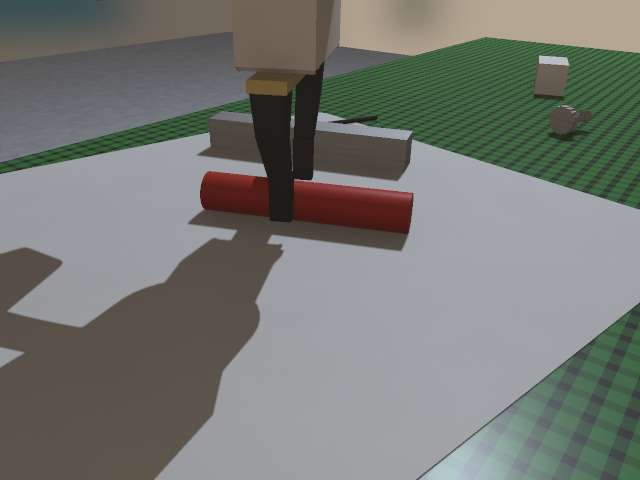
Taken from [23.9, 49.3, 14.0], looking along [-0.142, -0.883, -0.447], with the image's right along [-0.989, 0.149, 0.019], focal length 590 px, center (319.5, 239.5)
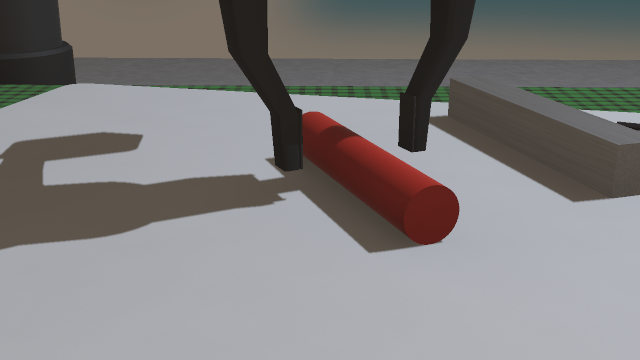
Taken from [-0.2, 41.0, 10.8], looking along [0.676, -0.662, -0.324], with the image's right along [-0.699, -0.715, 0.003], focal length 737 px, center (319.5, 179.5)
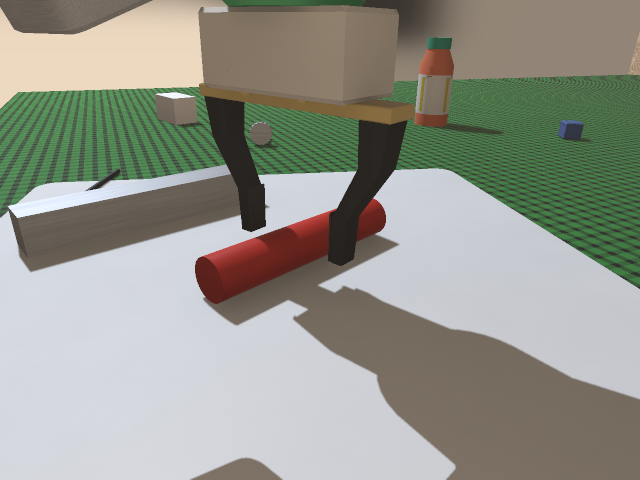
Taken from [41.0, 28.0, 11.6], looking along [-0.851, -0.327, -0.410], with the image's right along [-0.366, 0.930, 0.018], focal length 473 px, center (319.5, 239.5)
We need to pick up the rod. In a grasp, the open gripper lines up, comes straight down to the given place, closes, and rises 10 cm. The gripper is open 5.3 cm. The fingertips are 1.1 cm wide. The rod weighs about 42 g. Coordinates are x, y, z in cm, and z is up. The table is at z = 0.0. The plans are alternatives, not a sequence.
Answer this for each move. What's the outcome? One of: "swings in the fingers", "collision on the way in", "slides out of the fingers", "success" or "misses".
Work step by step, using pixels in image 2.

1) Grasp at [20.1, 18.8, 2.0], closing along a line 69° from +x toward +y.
Open fingertips: [300, 154] and [413, 140]
Their height above the table: 2.0 cm
Way in: clear.
The fingers overlap it by 0.3 cm from their tips.
They meet a corner or a slope.
That's too steep for friction to hold.
Answer: slides out of the fingers

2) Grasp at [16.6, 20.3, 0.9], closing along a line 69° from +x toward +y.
Open fingertips: [336, 208] and [458, 189]
Their height above the table: 0.9 cm
Way in: clear.
The fingers overlap it by 1.3 cm from their tips.
Width at the pads: 2.2 cm
Once gripped, the pads press on it head-on.
Weight: about 42 g
Center of mass: [361, 167], 3.5 cm horizontally from the middle of where it's gripped
The pads can hold that.
Answer: success

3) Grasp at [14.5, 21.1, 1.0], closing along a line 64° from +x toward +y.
Open fingertips: [361, 227] and [496, 210]
Their height above the table: 1.0 cm
Way in: clear.
The fingers overlap it by 1.3 cm from their tips.
Width at the pads: 2.2 cm
Once gripped, the pads press on it head-on.
Weight: about 42 g
Center of mass: [361, 167], 5.7 cm horizontally from the middle of where it's gripped
The pads can hold that.
Answer: success

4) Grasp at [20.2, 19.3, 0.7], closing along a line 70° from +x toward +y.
Open fingertips: [291, 185] and [402, 169]
Their height above the table: 0.7 cm
Way in: clear.
The fingers overlap it by 1.5 cm from their tips.
Width at the pads: 2.1 cm
Once gripped, the pads press on it head-on.
Weight: about 42 g
Center of mass: [361, 167], 0.2 cm horizontally from the middle of where it's gripped
The pads can hold that.
Answer: success

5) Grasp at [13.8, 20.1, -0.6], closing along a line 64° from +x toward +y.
Open fingertips: [393, 266] and [522, 247]
Their height above the table: -0.6 cm
Way in: a finger hits the table at [534, 238].
Answer: collision on the way in

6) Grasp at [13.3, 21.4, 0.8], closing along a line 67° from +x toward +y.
Open fingertips: [384, 245] and [518, 224]
Their height above the table: 0.8 cm
Way in: clear.
Between the pads: nothing. They close 0.5 cm to the side of it.
Answer: misses
